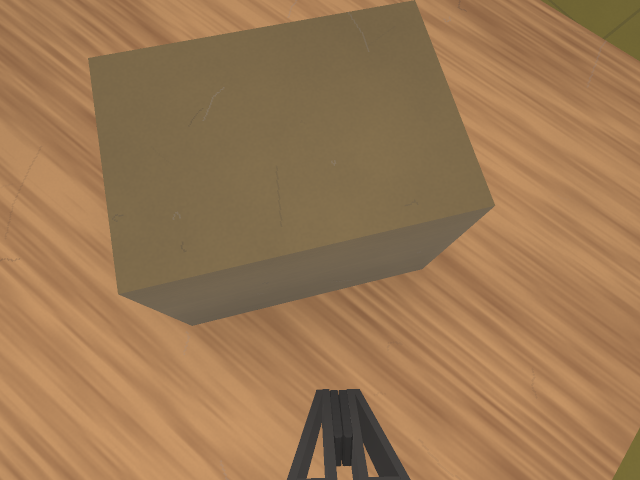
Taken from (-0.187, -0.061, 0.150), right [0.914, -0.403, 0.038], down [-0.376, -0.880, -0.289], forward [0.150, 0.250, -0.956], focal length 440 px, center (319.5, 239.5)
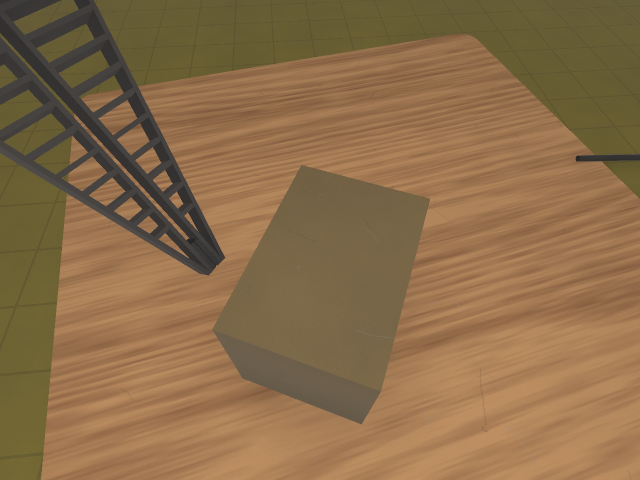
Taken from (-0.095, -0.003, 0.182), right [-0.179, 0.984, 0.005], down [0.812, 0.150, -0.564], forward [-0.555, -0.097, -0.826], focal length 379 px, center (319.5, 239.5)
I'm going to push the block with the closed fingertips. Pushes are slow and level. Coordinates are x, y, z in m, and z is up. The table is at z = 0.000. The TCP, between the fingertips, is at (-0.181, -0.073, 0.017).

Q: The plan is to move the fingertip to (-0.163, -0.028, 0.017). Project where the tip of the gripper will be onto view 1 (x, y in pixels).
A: (330, 242)

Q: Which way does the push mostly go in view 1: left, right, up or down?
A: up

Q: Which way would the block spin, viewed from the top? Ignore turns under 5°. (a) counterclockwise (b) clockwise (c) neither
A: a

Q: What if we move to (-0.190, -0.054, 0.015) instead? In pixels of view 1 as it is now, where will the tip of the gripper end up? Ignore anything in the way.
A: (282, 355)
